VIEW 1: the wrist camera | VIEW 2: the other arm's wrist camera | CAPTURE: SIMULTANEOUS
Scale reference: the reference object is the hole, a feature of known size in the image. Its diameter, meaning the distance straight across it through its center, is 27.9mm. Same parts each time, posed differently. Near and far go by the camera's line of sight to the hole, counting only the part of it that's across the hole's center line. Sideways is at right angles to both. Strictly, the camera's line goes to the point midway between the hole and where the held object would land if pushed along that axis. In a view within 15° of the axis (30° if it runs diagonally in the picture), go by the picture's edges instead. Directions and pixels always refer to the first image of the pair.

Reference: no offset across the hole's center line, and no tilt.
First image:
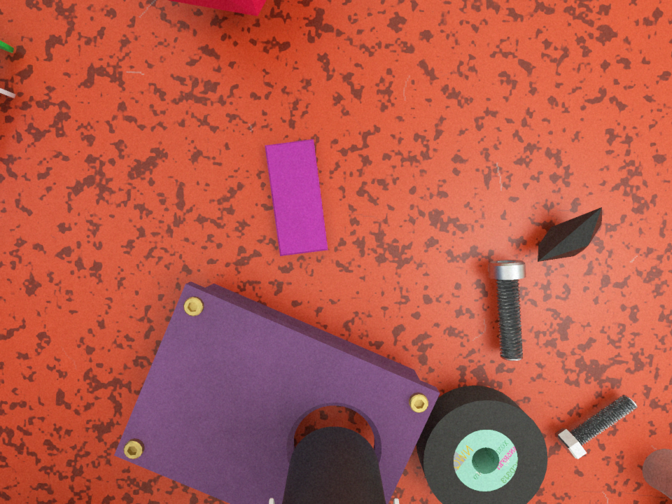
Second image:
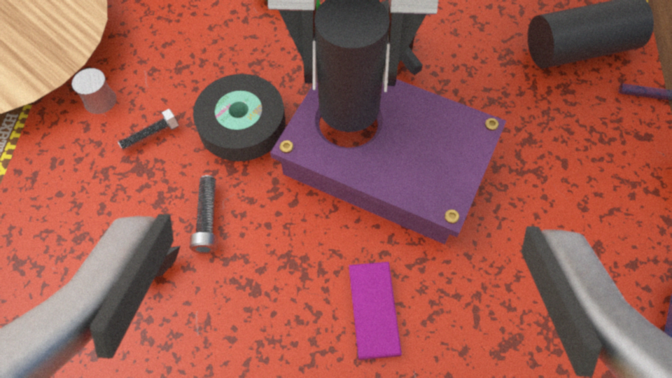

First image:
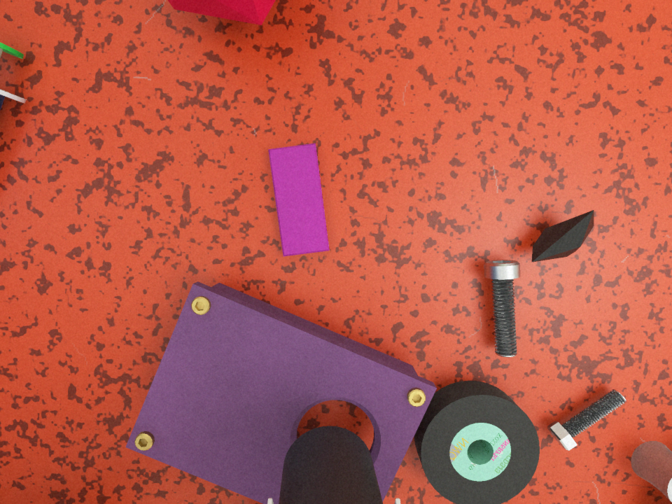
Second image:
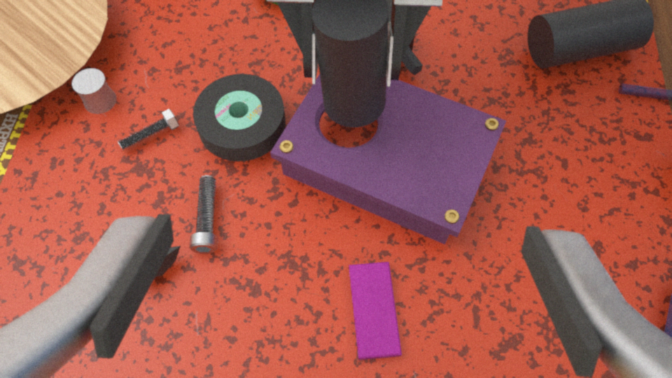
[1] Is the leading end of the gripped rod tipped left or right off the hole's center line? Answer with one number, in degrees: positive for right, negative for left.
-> -3
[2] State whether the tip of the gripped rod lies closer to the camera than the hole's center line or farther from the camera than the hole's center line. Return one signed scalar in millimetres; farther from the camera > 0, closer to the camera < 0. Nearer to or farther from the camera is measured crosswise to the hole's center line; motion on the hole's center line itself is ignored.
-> -1.3
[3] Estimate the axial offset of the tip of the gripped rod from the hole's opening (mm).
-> 16.6 mm

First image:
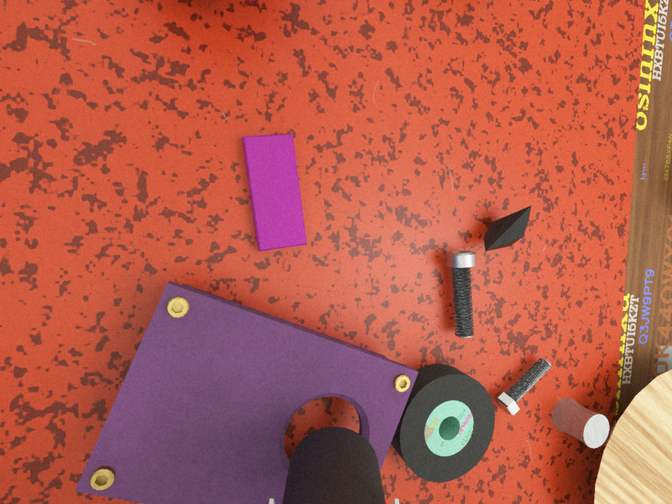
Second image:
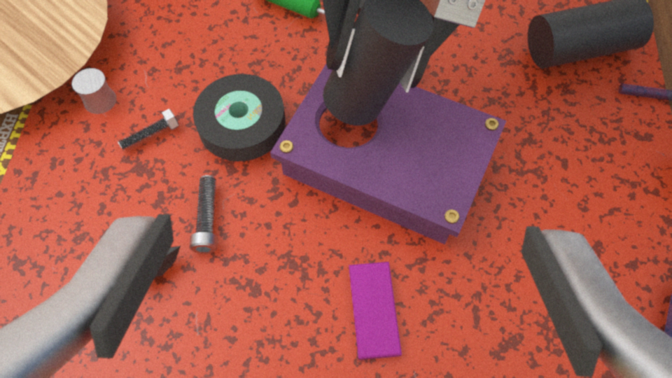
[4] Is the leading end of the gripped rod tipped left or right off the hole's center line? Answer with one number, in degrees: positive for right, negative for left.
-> +16
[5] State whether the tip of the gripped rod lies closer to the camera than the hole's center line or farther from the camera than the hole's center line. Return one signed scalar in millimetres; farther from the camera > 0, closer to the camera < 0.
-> +1.6
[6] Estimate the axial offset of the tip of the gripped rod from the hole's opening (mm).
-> 13.0 mm
